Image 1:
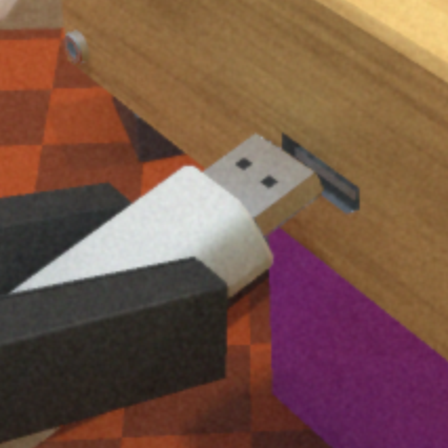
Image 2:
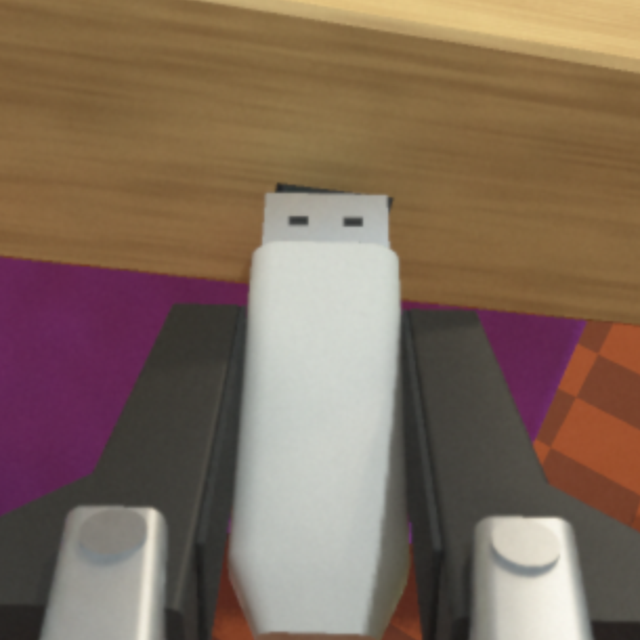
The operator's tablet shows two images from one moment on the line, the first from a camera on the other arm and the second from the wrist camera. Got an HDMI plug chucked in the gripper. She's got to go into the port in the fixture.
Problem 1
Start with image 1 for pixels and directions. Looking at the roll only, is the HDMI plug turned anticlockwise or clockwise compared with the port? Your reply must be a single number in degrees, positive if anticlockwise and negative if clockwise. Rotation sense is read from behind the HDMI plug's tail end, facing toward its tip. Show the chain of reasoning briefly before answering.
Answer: Across its tip, its midline runs from (285, 151) to (301, 180)
Matched to the port, that would run from (288, 152) to (298, 178)
So it's rolled about 13° anticlockwise
Final answer: +13

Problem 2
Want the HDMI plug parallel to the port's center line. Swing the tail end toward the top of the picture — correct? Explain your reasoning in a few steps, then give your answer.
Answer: Tip at (293, 165)
10 mm back along its center line: (224, 217)
If it were straight, that would be at (222, 198)
The difference has a component of 17.3 px toward the bottom of the picture
At about 8.89 px/mm, that's 17.3 / 8.89 = 1.9 mm
Its tail end leans asin(1.9 / 10) = 11° that way, so its tip points toward the top of the picture
Final answer: yes

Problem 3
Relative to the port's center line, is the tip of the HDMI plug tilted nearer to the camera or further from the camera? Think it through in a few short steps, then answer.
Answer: If it were straight, the HDMI plug would be seen about 61° from end-on
It's seen about 76° from end-on
Its tail end leans 76 - 61 = 15° further from the camera, so its tip points nearer to the camera
Final answer: nearer

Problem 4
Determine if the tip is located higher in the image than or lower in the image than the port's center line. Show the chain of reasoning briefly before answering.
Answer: Tip at (293, 165), port at (319, 176)
Gap along the axis ≈ 2.7 mm
Pushed straight in, it lands at (312, 157)
Its miss has a component of 21.0 px toward the top of the picture
Scale that way ≈ 8.61 px/mm
Offset = 21.0 / 8.61 = 2.4 mm
Final answer: higher
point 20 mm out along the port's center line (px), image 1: (176, 244)
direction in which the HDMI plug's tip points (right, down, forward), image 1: [0.77, -0.56, 0.32]
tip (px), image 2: (326, 204)
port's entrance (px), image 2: (331, 207)
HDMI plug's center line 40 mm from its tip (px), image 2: (318, 545)
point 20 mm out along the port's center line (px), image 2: (355, 312)
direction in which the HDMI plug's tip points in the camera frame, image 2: [0.02, -0.74, 0.67]
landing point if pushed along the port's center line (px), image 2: (323, 192)

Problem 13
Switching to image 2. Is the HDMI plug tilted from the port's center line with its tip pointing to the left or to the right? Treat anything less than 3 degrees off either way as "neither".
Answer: right

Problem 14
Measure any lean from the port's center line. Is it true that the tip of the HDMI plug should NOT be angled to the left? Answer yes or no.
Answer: no
